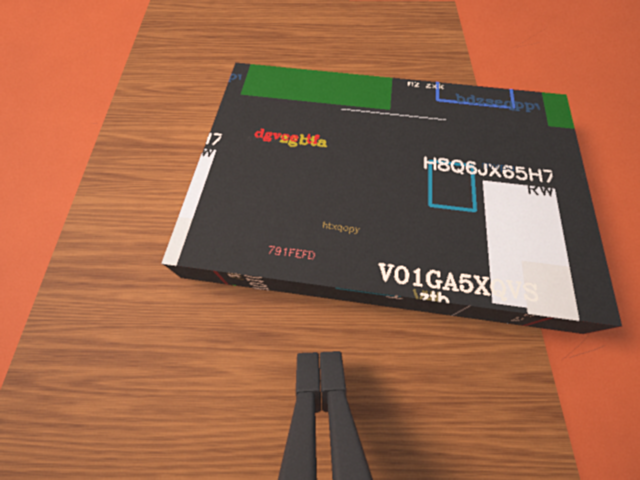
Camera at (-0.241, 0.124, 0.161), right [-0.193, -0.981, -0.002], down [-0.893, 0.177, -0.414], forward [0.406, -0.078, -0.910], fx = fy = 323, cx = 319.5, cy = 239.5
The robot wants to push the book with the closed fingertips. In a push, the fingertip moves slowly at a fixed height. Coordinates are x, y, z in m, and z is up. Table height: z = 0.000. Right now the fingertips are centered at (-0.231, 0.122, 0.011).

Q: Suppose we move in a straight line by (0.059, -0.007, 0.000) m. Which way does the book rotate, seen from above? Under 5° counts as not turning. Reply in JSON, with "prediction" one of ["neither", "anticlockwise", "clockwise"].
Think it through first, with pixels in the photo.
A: The push goes from (319, 362) to (310, 239).
In the photo, it goes mostly up.
The center of mass is at (386, 180).
The push's line passes left of the center of mass.
Pushing up, left of the center of mass, turns it clockwise.
Answer: {"prediction": "clockwise"}

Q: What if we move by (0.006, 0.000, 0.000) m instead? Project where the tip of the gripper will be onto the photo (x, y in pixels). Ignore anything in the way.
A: (317, 348)

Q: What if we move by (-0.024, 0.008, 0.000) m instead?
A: (310, 428)

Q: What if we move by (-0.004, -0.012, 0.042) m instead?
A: (358, 358)
